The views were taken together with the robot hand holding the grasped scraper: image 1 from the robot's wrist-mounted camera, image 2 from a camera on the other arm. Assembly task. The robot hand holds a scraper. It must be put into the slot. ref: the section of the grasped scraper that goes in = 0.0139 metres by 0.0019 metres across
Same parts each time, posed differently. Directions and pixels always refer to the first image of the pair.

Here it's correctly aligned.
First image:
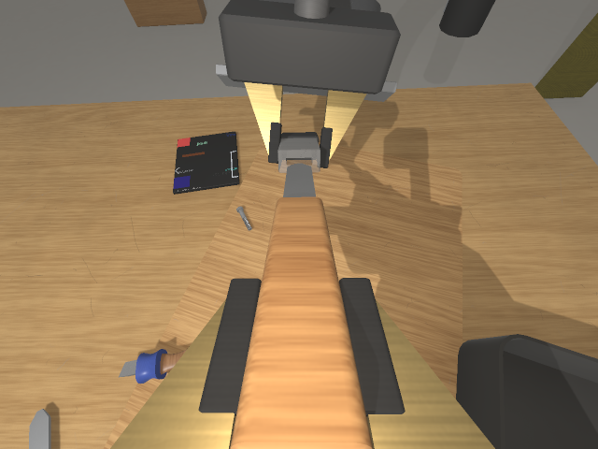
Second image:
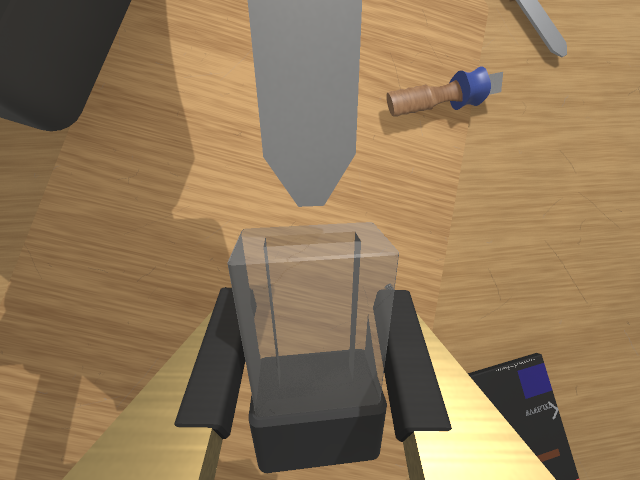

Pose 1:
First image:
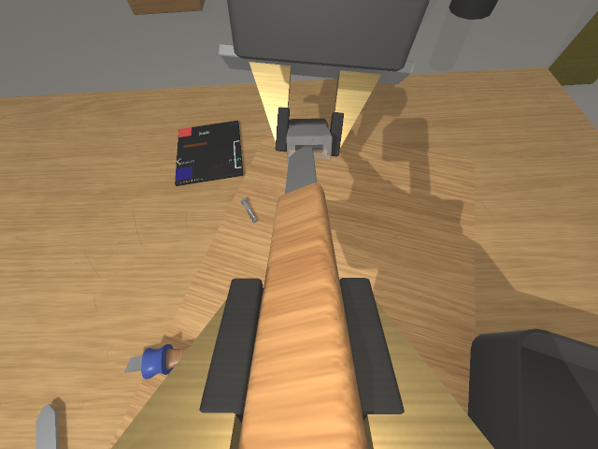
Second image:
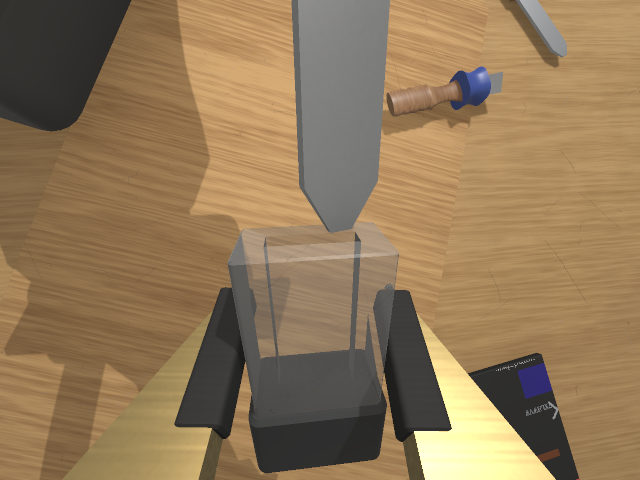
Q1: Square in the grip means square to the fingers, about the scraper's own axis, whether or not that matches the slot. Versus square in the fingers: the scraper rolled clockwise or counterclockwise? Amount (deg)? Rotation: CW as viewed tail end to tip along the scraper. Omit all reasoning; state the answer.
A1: Counterclockwise, 22°
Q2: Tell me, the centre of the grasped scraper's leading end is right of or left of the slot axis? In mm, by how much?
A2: Left, 4.9 mm
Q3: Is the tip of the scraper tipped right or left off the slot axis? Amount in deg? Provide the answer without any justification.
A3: 0°
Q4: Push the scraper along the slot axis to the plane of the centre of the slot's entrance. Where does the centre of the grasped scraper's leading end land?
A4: (300, 148)

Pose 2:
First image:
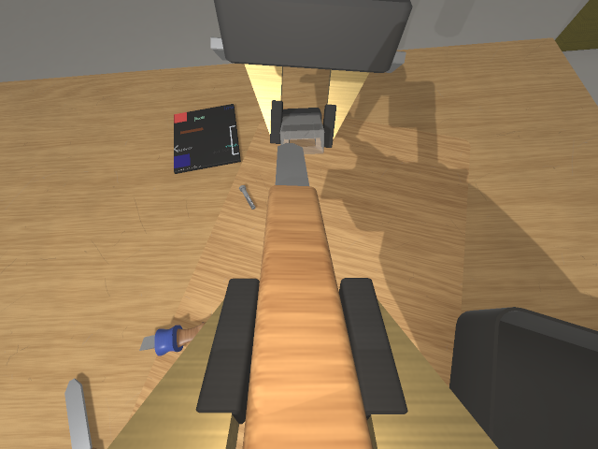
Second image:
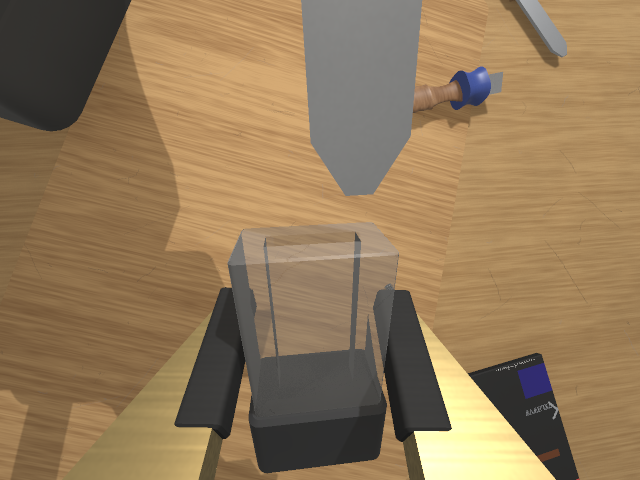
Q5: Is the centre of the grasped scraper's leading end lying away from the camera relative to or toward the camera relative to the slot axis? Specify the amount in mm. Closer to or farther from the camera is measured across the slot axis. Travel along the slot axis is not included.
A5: Toward, 2.2 mm
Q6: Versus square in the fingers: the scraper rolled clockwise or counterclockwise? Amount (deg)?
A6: Clockwise, 5°
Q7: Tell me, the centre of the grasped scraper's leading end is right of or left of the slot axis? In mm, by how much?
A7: Left, 7.5 mm
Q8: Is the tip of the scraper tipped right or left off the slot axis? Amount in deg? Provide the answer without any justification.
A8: Left, 2°
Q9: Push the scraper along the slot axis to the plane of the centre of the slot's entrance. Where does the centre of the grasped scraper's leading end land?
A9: (290, 139)

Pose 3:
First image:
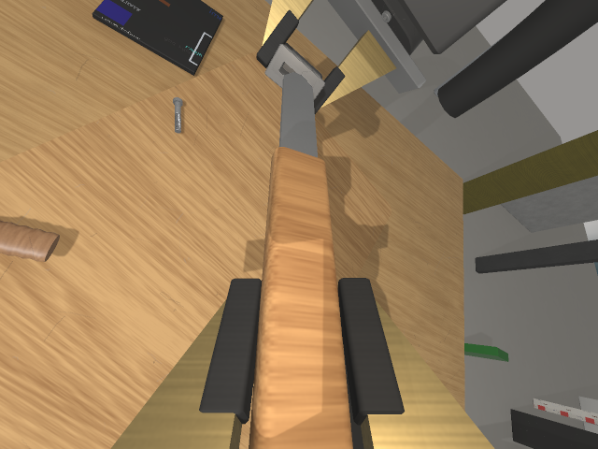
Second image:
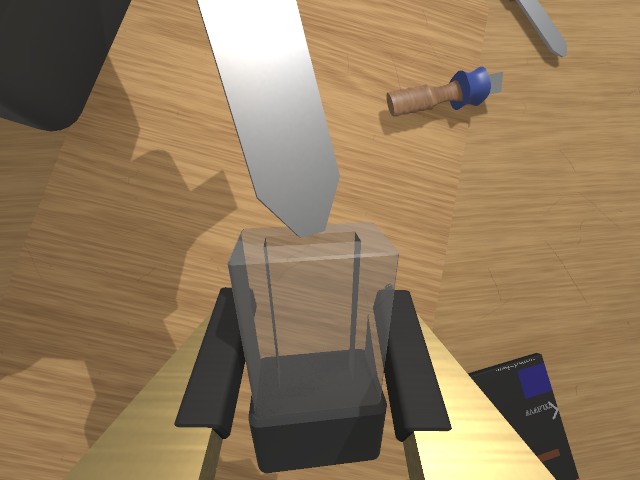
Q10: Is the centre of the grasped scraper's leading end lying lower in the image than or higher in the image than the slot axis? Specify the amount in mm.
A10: Higher, 1.6 mm
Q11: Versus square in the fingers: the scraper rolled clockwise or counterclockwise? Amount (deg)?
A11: Clockwise, 23°
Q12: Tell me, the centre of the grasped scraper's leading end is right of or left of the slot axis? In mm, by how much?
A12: Right, 1.3 mm
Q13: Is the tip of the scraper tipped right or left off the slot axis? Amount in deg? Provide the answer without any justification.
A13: Left, 1°
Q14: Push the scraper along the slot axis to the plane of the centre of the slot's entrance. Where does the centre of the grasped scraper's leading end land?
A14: (297, 74)

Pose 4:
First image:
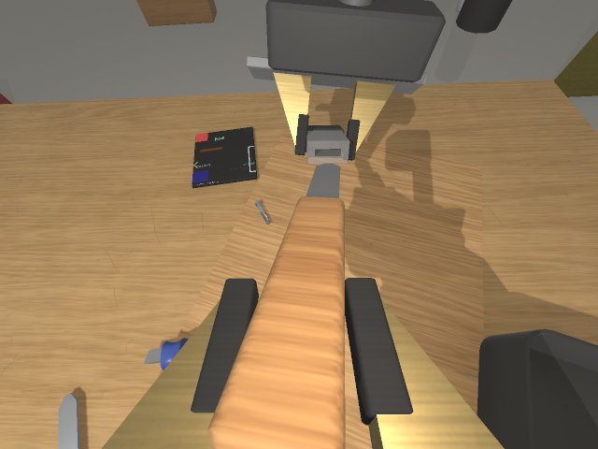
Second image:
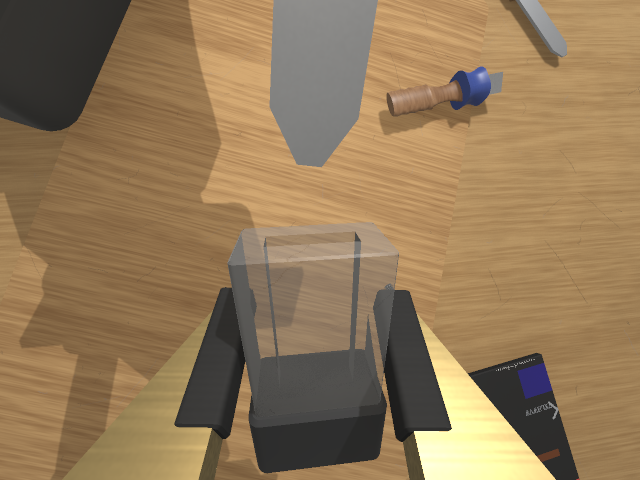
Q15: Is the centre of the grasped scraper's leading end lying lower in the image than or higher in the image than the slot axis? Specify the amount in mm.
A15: Lower, 4.0 mm
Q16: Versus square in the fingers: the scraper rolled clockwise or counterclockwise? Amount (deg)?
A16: 0°
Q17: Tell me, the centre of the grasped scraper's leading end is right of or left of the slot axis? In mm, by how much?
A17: Left, 0.1 mm
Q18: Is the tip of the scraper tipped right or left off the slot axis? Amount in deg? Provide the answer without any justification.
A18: Right, 8°
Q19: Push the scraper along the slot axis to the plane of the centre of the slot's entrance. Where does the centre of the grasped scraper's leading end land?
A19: (327, 158)

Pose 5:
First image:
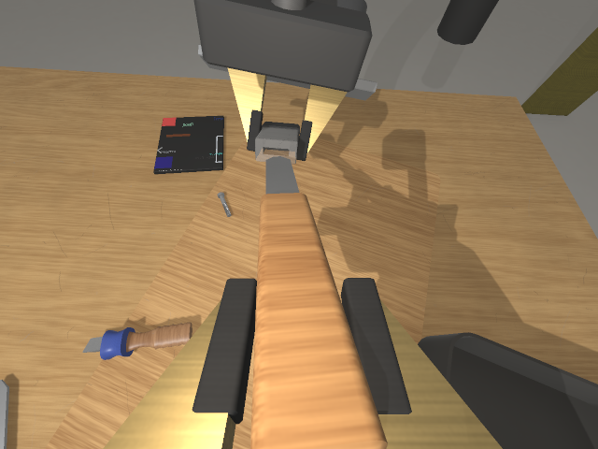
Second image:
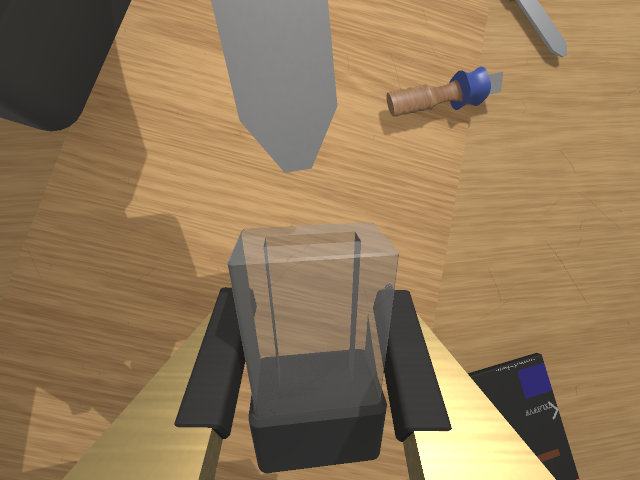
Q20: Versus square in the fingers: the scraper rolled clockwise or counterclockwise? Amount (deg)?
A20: Clockwise, 2°
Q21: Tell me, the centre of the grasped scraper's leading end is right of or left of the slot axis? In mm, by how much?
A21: Right, 1.8 mm
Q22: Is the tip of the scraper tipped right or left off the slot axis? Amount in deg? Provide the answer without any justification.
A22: Left, 7°
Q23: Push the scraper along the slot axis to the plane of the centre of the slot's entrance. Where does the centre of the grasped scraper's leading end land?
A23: (278, 151)
